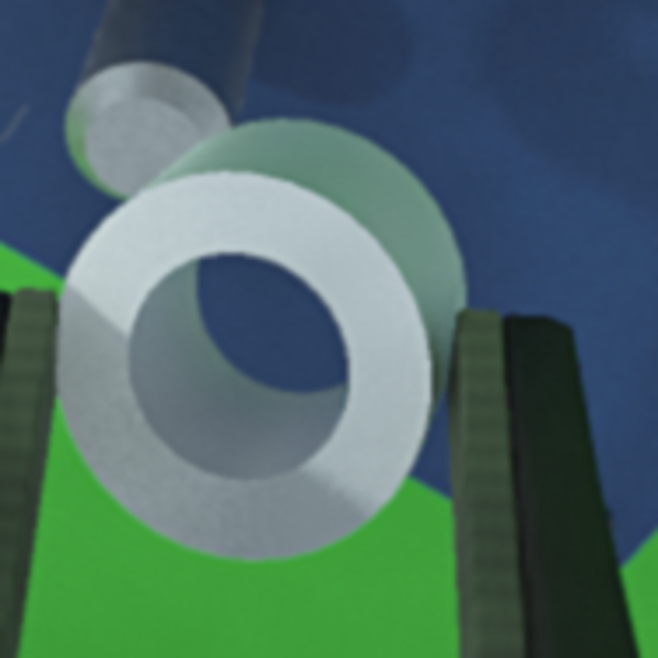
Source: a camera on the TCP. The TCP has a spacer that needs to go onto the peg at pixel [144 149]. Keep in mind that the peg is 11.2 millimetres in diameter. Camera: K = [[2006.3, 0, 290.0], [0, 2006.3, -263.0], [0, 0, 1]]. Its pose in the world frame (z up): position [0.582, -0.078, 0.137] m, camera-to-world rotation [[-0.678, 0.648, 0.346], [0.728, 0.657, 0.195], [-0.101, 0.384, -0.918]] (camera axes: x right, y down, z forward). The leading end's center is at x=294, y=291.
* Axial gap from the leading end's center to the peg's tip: 15 mm
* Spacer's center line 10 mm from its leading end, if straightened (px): x=275, y=411
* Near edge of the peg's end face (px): x=154, y=100
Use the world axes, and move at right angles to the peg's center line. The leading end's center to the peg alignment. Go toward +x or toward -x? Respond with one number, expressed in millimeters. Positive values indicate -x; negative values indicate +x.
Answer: -9
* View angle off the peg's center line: 36°
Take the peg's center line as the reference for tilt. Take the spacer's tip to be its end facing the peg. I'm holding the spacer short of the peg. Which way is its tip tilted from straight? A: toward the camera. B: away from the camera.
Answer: B
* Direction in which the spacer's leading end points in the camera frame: [0.23, -0.03, 0.97]
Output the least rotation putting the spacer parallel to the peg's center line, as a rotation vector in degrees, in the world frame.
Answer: [-20, 10, 0]
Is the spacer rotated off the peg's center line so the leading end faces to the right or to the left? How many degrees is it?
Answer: Right, 12°
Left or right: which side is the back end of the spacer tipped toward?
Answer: Left
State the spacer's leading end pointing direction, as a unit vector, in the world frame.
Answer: [0.16, 0.34, -0.93]
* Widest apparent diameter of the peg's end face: 120 px
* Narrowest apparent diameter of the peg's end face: 99 px
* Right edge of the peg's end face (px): x=203, y=163
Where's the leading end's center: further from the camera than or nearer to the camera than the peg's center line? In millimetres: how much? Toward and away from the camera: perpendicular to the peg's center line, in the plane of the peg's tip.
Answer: Nearer, 4 mm
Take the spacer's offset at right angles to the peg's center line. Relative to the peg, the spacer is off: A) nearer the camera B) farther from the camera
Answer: A
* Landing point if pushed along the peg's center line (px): x=317, y=140
